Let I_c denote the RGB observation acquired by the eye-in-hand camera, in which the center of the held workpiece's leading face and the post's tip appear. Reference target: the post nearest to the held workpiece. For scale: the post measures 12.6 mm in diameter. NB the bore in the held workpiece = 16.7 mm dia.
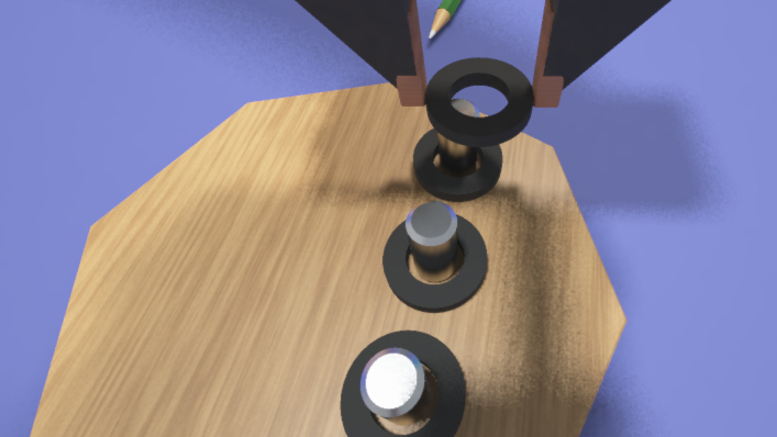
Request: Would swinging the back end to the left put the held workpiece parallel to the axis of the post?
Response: No

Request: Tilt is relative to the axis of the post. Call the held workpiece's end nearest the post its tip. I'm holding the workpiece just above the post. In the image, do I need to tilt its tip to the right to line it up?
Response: No

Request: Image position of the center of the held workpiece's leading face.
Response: (479, 106)

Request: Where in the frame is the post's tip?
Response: (458, 110)

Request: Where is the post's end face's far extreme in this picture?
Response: (458, 98)

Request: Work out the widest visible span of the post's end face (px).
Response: 34 px

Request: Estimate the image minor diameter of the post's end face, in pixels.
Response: 25 px

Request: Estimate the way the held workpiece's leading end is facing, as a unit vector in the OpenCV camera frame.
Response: [0.02, 0.55, 0.84]

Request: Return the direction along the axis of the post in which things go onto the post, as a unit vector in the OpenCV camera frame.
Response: [-0.02, 0.55, 0.84]

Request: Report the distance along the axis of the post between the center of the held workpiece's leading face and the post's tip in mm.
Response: 2 mm

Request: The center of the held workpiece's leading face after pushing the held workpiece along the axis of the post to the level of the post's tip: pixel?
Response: (478, 111)
